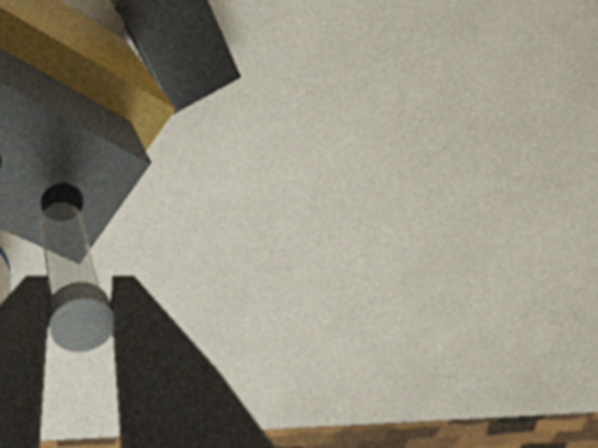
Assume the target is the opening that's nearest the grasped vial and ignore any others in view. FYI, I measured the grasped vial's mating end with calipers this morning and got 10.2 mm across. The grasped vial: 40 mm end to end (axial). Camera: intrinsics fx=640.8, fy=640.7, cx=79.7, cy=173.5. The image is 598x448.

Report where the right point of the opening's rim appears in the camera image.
[83, 198]
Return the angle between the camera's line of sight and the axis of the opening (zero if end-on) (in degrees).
29°
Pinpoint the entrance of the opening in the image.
[62, 202]
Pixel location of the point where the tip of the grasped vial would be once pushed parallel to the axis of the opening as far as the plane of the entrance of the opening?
[57, 202]
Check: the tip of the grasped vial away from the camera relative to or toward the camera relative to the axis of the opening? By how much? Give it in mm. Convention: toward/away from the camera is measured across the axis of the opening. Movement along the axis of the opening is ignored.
Toward, 0.3 mm
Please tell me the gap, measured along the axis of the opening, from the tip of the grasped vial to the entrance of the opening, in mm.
8.8 mm
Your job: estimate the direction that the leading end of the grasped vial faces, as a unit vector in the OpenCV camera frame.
[-0.13, -0.43, 0.90]
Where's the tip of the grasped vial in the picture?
[60, 220]
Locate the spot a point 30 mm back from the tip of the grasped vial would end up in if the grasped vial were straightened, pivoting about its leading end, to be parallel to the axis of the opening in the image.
[74, 297]
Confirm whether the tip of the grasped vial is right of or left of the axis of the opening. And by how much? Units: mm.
Left, 1.2 mm
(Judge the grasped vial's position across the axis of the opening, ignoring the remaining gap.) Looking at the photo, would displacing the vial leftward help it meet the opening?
No
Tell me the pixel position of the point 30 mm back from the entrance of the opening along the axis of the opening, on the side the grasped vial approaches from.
[75, 271]
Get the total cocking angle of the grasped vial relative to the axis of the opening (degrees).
1°
